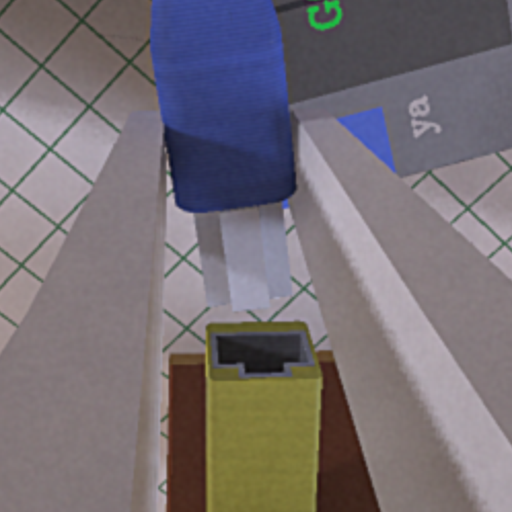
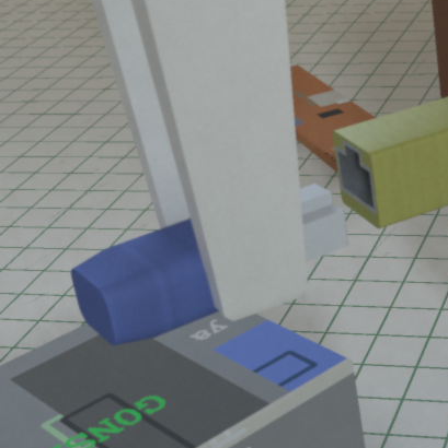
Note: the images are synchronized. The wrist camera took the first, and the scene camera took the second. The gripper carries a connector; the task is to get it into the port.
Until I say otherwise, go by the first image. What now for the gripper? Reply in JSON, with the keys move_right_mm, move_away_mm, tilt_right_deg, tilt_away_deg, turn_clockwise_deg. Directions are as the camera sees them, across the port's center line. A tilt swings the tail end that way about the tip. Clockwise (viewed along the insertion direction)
{"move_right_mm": 1.9, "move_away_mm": -4.2, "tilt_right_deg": 7, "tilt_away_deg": 2, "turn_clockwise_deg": 0}
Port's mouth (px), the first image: [260, 349]
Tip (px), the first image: [248, 289]
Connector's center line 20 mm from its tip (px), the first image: [230, 156]
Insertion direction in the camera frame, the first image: [0.01, 0.95, 0.31]
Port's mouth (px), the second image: [355, 179]
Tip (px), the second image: [327, 216]
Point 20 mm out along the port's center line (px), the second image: [247, 213]
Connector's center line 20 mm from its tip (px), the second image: [223, 256]
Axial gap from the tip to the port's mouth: 6.7 mm
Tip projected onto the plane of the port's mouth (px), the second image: [362, 205]
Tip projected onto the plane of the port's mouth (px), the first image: [247, 331]
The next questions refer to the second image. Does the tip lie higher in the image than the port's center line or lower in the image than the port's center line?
Lower
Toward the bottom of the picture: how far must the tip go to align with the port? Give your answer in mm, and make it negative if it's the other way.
-4.6
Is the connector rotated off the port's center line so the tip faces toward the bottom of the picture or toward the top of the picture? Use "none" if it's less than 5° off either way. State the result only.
none
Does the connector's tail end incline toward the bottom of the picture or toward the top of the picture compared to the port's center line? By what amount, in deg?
2° down
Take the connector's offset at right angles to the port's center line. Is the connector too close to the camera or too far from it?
Too far
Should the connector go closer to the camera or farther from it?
Closer
